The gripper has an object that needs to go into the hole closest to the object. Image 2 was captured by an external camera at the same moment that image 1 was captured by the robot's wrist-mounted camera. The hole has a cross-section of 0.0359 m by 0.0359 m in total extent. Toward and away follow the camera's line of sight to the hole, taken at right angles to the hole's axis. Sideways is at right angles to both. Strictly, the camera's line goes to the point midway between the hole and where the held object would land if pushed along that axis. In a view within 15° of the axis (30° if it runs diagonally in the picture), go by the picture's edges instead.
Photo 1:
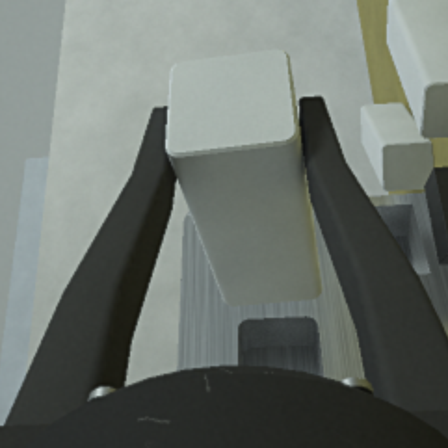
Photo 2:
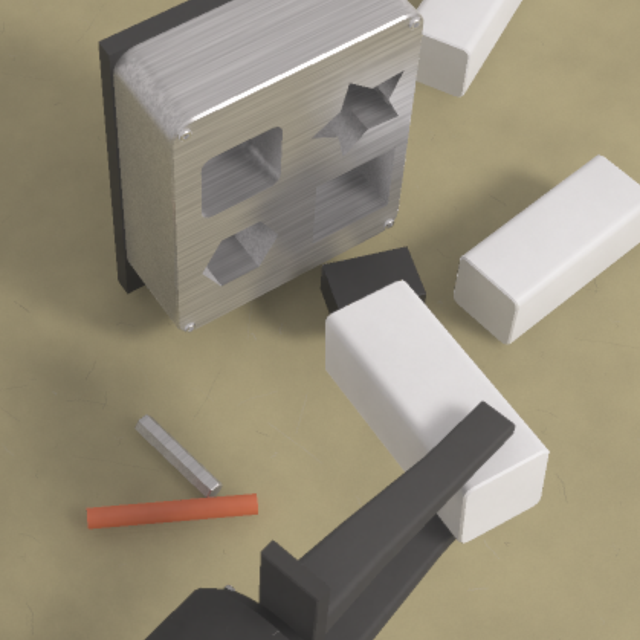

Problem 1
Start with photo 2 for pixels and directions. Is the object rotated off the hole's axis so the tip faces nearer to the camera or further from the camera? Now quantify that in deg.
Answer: 5° further

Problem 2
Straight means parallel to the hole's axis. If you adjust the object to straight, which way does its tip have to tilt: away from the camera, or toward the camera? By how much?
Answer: Toward the camera, 5 degrees

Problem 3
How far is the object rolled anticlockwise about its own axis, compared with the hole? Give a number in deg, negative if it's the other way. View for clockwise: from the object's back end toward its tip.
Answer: 0
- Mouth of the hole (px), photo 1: (279, 357)
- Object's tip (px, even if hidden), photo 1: (269, 257)
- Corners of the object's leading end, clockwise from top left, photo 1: (224, 222), (311, 213), (321, 297), (225, 306)
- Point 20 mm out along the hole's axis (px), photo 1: (278, 336)
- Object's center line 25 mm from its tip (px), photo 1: (260, 219)
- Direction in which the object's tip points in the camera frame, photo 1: [0.18, 0.70, 0.69]
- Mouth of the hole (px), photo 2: (241, 172)
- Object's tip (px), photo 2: (364, 324)
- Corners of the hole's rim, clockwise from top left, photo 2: (201, 163), (282, 122), (280, 182), (201, 221)
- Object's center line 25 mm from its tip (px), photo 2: (403, 373)
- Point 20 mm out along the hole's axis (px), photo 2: (270, 208)
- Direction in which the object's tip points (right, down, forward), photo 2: [-0.48, -0.66, 0.58]
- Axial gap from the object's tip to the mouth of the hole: 81.3 mm
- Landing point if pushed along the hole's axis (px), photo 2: (240, 172)
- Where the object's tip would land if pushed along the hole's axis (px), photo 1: (278, 359)

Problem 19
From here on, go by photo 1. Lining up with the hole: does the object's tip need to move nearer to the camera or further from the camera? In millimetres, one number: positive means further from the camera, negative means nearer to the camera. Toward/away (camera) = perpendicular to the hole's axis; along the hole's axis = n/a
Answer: 0.6

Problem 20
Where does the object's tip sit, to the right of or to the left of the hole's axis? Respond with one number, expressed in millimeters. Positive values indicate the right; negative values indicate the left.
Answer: -0.7
